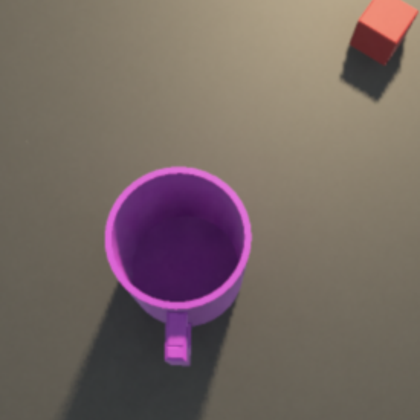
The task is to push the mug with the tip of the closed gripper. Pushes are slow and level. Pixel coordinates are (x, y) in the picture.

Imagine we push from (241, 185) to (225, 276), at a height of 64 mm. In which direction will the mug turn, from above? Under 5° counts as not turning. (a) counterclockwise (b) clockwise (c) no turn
b
